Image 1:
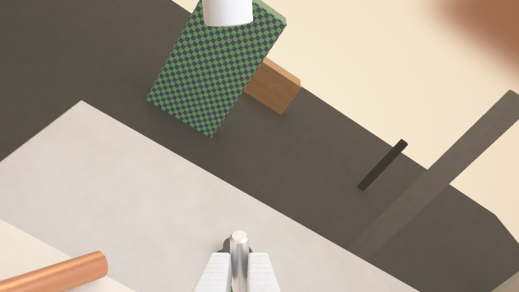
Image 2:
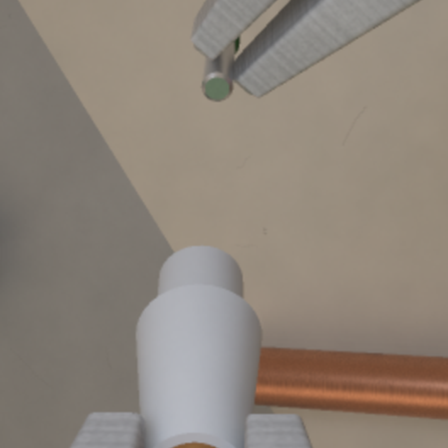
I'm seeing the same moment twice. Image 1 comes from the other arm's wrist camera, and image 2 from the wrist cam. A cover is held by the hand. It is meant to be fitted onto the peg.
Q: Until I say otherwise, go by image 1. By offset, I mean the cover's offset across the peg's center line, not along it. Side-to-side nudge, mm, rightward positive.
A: 0.9 mm
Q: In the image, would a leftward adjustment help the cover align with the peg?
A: No
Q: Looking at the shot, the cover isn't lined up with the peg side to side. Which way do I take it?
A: Right
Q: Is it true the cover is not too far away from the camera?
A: No
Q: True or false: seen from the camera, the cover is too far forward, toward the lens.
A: False
